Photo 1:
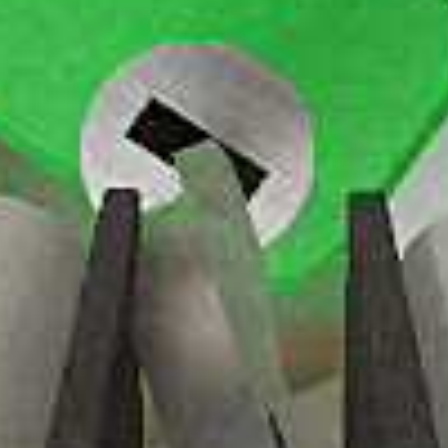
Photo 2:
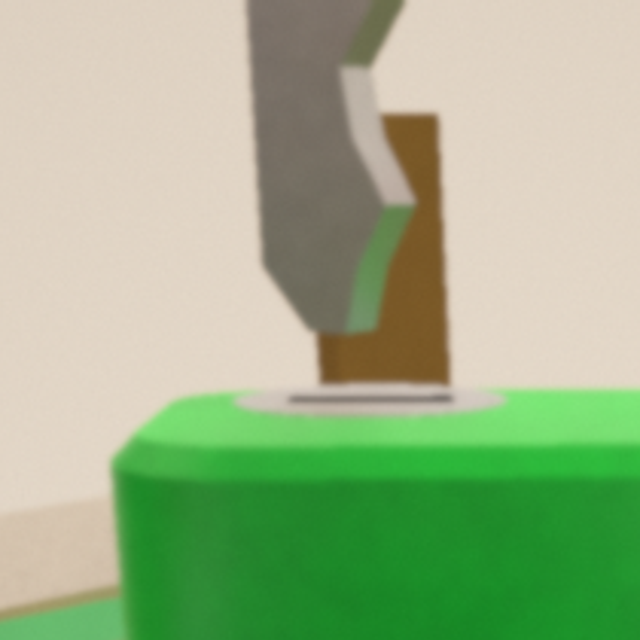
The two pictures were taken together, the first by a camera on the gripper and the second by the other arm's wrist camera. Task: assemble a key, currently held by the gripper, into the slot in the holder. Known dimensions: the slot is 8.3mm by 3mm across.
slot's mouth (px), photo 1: [197, 154]
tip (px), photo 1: [216, 182]
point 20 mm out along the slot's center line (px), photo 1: [190, 259]
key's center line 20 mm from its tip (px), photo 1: [225, 285]
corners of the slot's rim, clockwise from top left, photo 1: [151, 95], [270, 172], [242, 212], [124, 136]
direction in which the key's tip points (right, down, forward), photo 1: [-0.03, -0.27, 0.96]
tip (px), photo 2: [341, 330]
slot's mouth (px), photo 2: [371, 400]
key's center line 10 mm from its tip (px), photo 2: [332, 112]
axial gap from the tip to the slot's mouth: 3.4 mm
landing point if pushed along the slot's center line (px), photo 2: [344, 400]
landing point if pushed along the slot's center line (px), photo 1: [216, 166]

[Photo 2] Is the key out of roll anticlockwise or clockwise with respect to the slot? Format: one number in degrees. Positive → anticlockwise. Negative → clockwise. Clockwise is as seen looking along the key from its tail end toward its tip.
-35

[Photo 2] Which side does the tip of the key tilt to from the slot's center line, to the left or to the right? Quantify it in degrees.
right, 1°

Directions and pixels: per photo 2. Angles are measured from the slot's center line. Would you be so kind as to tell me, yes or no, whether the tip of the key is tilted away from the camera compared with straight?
Yes

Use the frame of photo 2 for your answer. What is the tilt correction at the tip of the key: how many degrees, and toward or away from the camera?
2° toward the camera

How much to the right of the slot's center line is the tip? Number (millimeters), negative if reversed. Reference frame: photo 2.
-1.4

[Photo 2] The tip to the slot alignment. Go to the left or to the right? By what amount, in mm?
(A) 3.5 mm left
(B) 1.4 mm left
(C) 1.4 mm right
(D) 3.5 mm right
C

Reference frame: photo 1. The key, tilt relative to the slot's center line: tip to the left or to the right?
left

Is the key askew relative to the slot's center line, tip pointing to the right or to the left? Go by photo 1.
left
